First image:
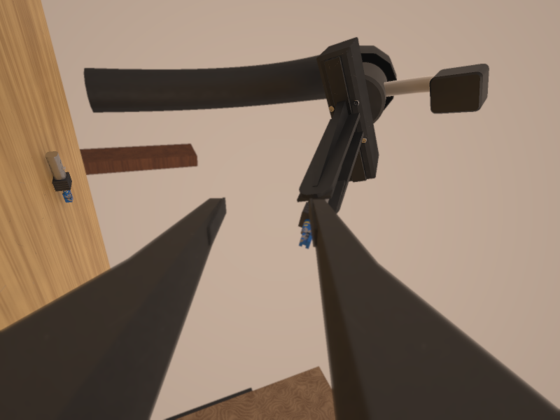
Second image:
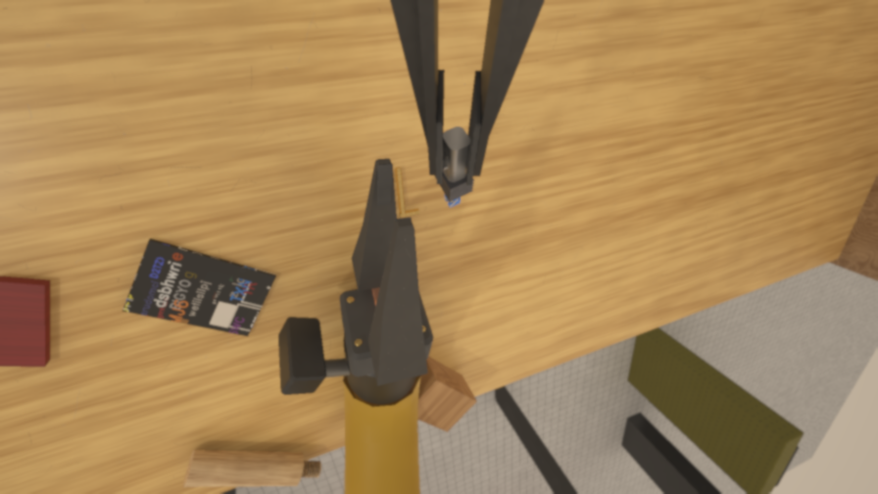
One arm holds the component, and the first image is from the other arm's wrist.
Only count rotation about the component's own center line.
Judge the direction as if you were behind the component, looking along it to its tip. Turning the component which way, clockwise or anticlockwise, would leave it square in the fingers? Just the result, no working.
clockwise
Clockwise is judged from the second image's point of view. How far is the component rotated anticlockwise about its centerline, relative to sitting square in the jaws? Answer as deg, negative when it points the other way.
29
